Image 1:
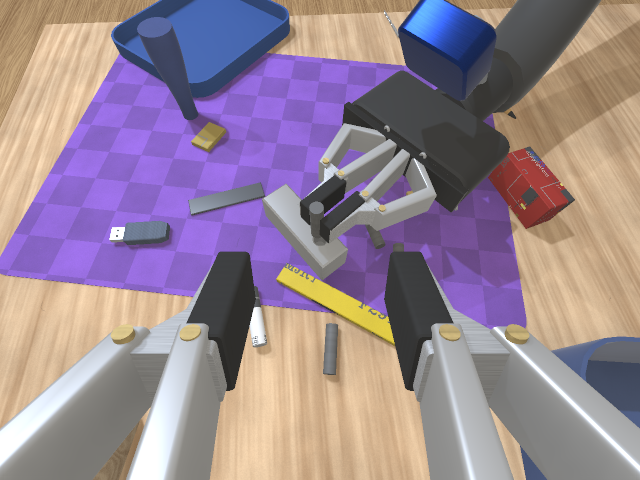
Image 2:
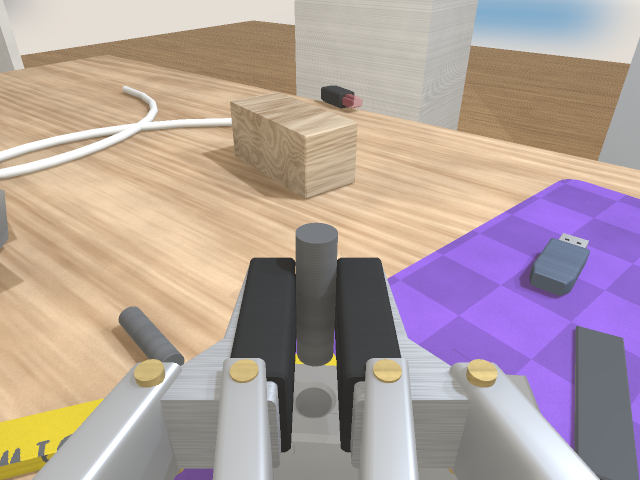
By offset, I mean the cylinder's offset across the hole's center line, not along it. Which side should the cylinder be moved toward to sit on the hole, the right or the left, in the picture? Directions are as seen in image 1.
right
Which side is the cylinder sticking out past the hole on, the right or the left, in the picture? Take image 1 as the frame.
left
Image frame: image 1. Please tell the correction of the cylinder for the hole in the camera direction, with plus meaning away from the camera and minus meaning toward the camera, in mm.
+1.8 mm
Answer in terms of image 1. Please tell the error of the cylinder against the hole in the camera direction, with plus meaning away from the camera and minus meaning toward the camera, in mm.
-1.8 mm
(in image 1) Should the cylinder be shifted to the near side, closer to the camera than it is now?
No
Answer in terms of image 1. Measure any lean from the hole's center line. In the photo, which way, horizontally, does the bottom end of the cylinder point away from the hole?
Right
